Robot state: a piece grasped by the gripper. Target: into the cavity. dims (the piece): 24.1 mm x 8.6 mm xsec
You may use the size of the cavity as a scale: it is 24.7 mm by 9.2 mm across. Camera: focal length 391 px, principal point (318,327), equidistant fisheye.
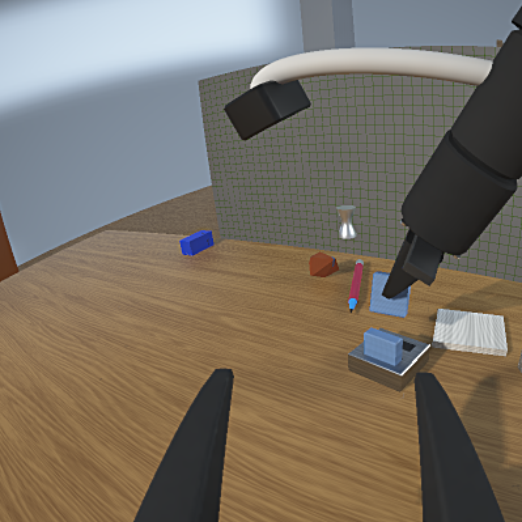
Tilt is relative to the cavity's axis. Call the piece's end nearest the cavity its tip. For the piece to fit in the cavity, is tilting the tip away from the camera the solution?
Yes
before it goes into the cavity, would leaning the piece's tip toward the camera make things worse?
yes
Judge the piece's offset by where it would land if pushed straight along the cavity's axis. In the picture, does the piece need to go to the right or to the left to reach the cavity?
It needs to go to the right.
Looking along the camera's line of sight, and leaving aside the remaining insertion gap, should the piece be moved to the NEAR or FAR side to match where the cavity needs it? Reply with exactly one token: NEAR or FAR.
NEAR
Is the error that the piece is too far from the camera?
Yes
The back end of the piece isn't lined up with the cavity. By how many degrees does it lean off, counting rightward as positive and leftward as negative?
+5.2°
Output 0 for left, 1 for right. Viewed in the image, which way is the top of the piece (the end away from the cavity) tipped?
1
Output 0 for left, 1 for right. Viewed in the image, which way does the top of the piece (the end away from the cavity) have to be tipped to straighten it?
0
